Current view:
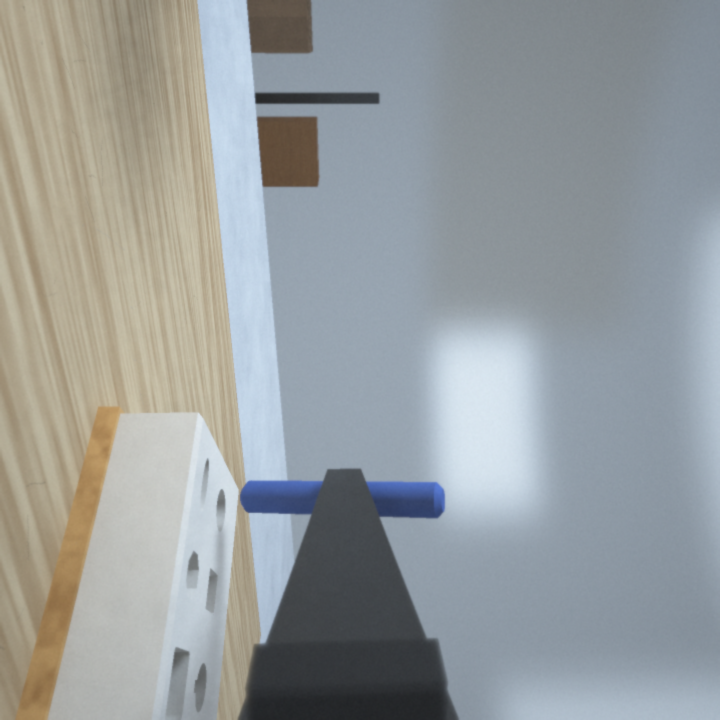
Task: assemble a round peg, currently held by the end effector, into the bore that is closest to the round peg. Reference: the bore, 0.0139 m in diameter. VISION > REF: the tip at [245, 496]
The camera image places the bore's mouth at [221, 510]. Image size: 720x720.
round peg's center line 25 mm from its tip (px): [314, 497]
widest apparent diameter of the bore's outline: 43 px
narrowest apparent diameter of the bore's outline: 9 px
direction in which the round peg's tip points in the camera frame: [-0.95, 0.06, 0.30]
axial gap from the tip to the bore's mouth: 8 mm
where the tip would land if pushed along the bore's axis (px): [219, 496]
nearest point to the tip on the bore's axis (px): [246, 509]
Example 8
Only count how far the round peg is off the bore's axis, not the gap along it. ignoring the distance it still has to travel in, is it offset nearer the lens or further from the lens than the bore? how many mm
nearer the lens, 3 mm
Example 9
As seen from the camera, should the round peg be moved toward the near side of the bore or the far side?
far
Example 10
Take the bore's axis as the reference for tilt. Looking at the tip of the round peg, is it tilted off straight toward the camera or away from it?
Away
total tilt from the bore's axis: 19.7°
